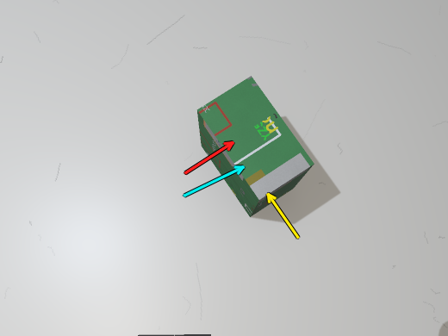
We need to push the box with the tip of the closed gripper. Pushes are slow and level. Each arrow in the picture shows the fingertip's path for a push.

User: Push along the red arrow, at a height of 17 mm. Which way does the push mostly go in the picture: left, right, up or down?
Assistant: right

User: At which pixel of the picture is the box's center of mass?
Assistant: (250, 153)

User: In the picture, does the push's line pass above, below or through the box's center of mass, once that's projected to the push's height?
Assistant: Above it

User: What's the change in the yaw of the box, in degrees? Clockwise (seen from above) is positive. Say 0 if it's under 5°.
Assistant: 22
